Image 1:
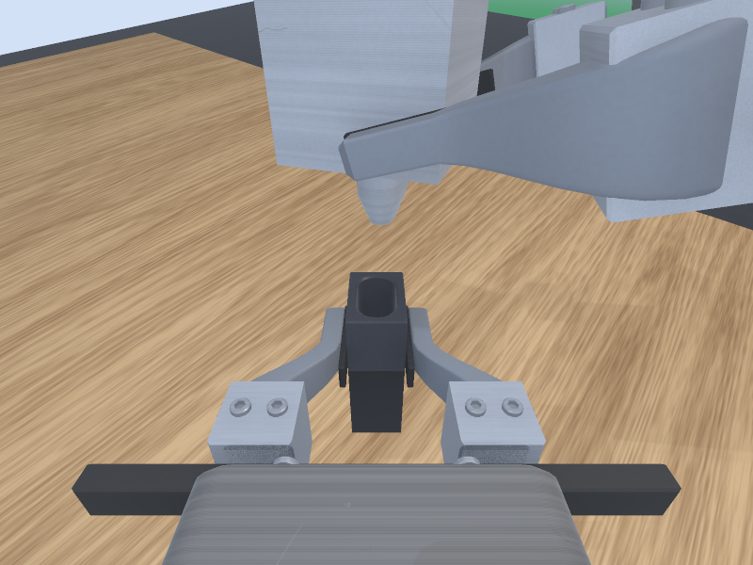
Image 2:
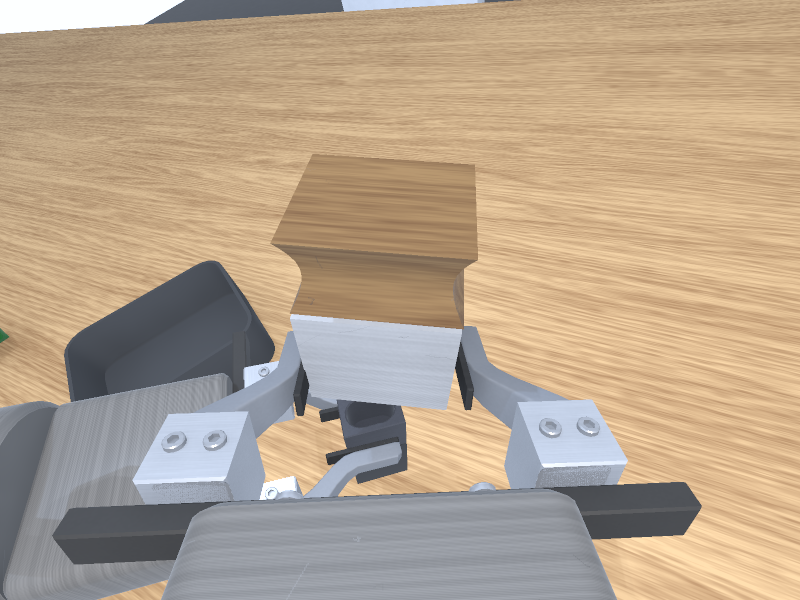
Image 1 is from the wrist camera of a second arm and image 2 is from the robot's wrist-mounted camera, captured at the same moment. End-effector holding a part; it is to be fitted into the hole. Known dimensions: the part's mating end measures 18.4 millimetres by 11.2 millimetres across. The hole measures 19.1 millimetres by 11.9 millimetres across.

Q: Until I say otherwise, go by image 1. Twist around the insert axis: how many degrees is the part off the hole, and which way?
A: 21°, clockwise
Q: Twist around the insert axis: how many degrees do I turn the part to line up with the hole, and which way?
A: 21°, counterclockwise
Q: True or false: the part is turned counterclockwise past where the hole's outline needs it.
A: False
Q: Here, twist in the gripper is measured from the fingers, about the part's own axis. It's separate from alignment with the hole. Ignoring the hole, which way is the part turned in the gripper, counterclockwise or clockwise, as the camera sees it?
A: It's turned clockwise in the gripper.
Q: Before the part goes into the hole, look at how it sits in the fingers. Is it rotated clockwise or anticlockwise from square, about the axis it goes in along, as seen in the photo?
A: It's rotated clockwise from square.
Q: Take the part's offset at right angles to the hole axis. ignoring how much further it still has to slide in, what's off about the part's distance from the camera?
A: it's too far
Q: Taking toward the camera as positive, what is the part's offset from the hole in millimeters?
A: -7 mm
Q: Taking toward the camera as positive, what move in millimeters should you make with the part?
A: 7 mm
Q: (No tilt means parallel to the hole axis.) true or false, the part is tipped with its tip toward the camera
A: true
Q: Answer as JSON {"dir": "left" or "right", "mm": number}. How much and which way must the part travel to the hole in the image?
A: {"dir": "left", "mm": 2}
